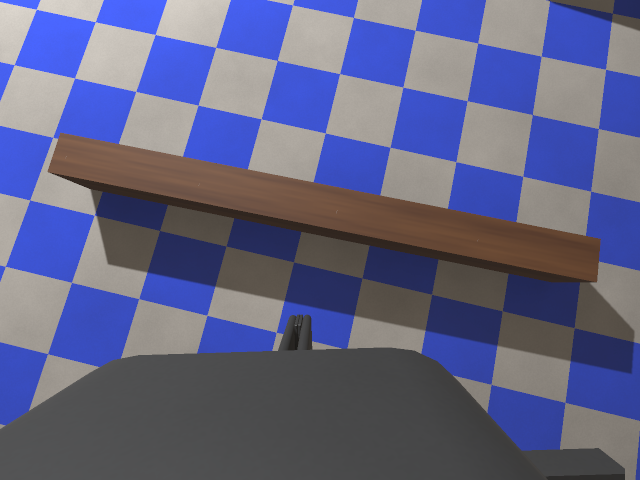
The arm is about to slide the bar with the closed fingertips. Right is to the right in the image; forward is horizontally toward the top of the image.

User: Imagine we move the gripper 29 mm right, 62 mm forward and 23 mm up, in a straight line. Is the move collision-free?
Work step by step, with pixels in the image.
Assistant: Path of the gripper's tip: (300, 338) to (369, 189)
Height above the table: 21 mm to 45 mm
Nothing is in the way.
Answer: Yes

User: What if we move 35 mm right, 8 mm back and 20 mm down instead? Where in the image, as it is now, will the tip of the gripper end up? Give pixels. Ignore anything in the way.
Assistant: (372, 348)

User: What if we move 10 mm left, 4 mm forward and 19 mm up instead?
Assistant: (272, 334)

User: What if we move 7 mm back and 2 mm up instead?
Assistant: (300, 356)
